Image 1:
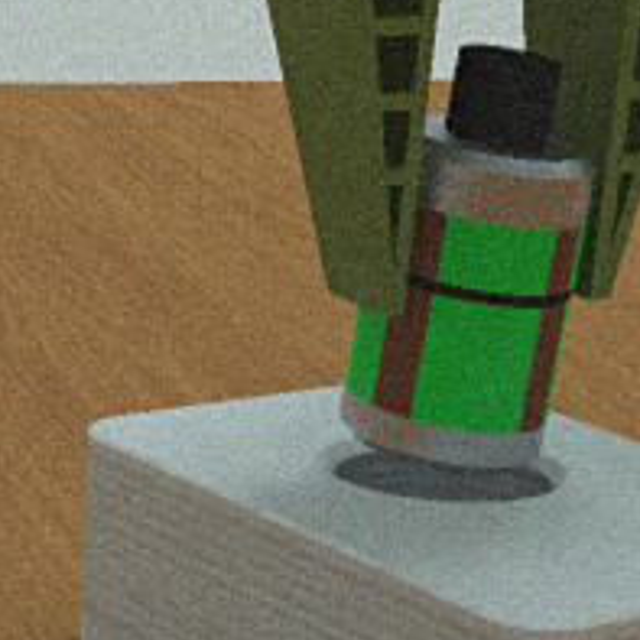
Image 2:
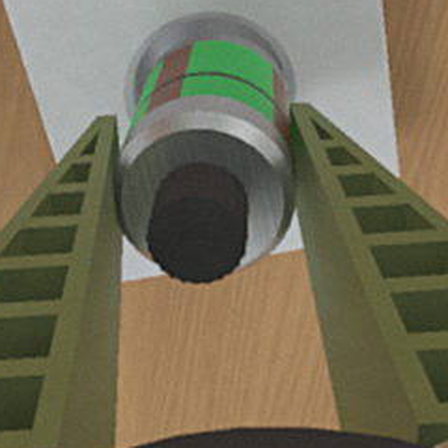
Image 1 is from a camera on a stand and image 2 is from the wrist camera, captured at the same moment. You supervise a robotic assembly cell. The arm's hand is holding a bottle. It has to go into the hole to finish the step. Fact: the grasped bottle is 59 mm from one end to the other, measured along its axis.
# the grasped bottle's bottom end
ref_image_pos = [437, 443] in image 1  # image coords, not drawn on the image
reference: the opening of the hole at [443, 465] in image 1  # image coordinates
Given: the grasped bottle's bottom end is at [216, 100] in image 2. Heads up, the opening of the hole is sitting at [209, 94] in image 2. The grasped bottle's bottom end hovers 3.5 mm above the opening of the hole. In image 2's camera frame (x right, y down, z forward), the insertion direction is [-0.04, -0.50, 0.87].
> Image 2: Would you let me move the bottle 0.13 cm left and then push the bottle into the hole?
Not yet. Tilt the bottle's tail end 5 degrees right and 6 degrees away from the camera, pivoting on its leading end. Then make that move, and push it straight in.

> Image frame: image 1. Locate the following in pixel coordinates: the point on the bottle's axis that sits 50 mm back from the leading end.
[499, 117]

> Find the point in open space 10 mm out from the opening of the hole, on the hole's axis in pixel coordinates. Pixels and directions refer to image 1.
[446, 400]

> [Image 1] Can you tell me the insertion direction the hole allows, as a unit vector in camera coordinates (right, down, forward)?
[-0.02, 0.99, 0.14]

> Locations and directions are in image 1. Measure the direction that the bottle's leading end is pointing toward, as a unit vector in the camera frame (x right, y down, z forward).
[-0.15, 0.97, 0.18]

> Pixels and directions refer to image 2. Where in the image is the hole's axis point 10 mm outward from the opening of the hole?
[212, 115]

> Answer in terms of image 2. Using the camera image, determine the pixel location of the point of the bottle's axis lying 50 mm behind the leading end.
[200, 212]

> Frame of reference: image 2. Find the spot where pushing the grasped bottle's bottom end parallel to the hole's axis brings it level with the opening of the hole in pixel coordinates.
[215, 93]

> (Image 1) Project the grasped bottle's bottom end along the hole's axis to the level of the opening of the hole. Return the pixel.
[435, 466]

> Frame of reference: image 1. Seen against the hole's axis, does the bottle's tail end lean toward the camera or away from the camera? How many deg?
toward, 1 degree
